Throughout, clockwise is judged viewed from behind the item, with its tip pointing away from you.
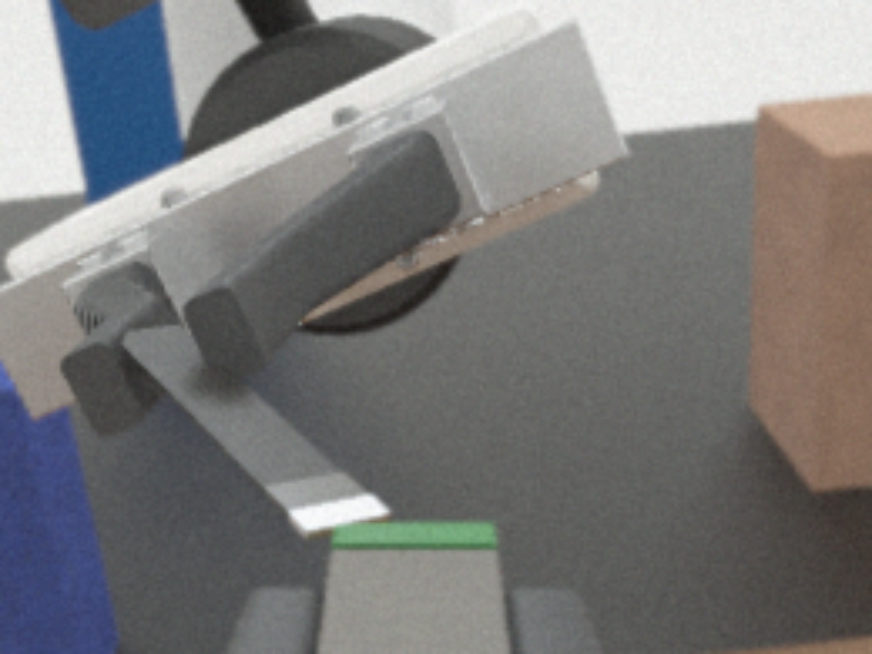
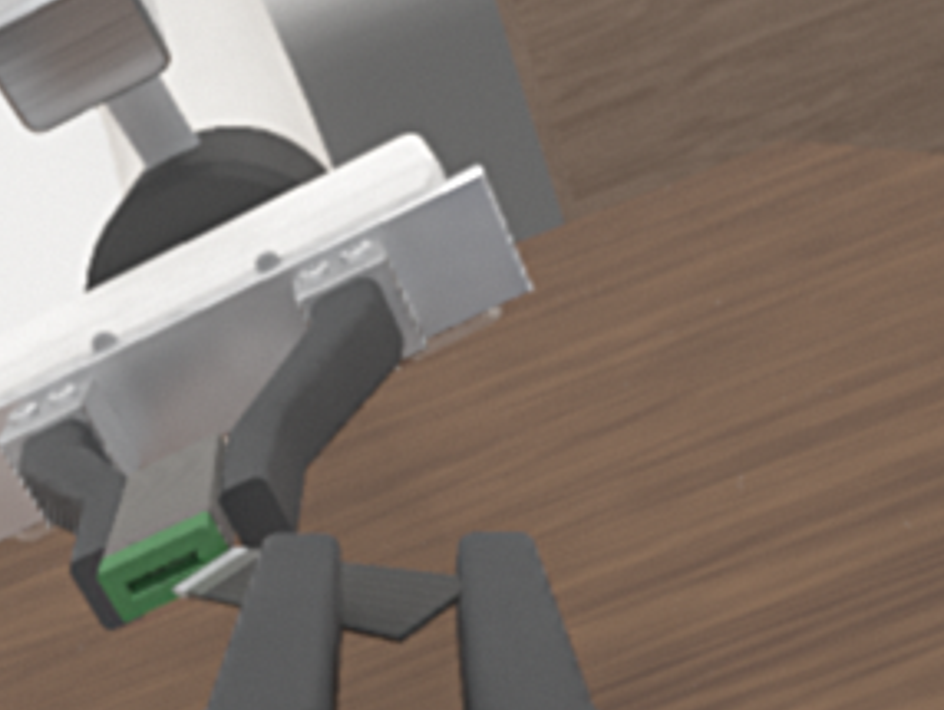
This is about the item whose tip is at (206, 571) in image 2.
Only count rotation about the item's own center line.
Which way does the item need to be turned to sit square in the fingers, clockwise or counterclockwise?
Clockwise
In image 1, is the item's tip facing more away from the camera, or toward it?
Toward
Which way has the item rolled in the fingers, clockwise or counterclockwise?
Counterclockwise
